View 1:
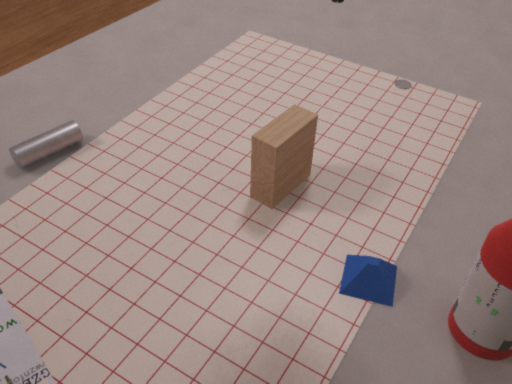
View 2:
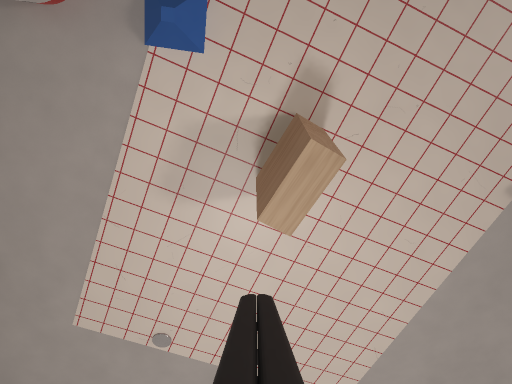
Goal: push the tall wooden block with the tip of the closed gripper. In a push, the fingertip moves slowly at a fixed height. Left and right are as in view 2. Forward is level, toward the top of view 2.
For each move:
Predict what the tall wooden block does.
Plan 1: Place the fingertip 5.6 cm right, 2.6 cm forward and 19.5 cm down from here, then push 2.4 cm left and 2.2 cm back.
It slides, and turns counterclockwise by about 20° (seen from above).
